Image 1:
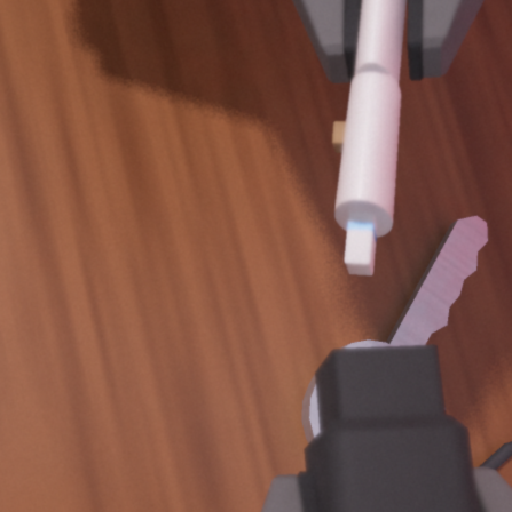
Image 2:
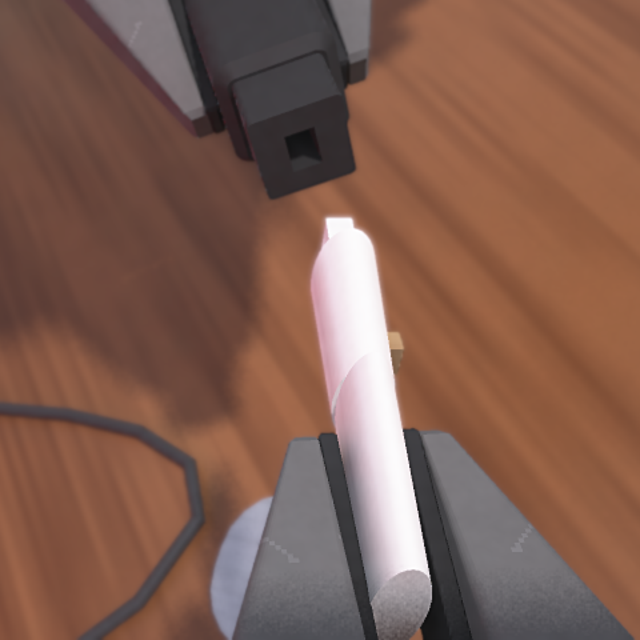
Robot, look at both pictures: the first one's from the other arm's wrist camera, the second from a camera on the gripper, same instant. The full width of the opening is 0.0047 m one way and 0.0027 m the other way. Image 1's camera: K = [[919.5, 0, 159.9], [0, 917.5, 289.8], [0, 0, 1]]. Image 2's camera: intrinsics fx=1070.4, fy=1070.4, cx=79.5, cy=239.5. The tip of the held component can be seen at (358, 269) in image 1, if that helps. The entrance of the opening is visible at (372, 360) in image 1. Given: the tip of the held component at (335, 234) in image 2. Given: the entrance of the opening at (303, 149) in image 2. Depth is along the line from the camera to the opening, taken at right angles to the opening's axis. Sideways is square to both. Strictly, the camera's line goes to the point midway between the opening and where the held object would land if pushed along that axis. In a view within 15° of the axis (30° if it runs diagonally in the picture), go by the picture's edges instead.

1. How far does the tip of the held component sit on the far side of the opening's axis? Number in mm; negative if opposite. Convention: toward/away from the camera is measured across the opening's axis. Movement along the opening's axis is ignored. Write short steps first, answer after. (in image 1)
Image 1: tip at (358, 269), opening at (372, 360)
Image 2: tip at (335, 234), opening at (303, 149)
Let g be the gap along the axis, d the offset away from image 1's camera, and s the offset to the right in image 1
s ≈ -0.4 mm
In image 1 it looks 8.2 mm out along the axis: 0.98 g - 0.19 d = 8.2
In image 2 it looks 7.6 mm out along the axis: 0.74 g + 0.64 d - 0.21 s = 7.6
Solving: g = 8.7 mm, d = 1.7 mm
So: 1.7

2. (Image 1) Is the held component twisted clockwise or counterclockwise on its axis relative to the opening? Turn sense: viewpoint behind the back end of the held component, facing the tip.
clockwise

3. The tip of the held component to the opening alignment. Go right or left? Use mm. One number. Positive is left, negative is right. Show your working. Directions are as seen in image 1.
Tip at (358, 269), opening at (372, 360)
Gap along the axis ≈ 8.7 mm
Pushed straight in, it lands at (368, 364)
Its miss has a component of 4.2 px left
Scale that way ≈ 11.96 px/mm
Offset = 4.2 / 11.96 = 0.4 mm
So: -0.4

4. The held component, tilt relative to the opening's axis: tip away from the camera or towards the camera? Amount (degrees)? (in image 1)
away, 2°
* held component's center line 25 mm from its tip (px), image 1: (383, 15)
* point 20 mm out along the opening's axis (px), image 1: (350, 144)
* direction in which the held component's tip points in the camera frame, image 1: [-0.14, 0.97, -0.20]
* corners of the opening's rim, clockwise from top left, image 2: (284, 137), (314, 126), (322, 162), (293, 171)
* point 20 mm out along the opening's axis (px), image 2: (377, 328)
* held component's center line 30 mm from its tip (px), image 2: (389, 568)
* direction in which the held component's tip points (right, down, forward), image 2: [0.04, -0.74, 0.68]
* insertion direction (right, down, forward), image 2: [-0.15, -0.74, 0.66]
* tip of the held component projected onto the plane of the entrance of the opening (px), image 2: (306, 163)

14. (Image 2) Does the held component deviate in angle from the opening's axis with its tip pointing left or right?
right

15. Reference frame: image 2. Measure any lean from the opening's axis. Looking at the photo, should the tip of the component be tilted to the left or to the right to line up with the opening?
To the left.
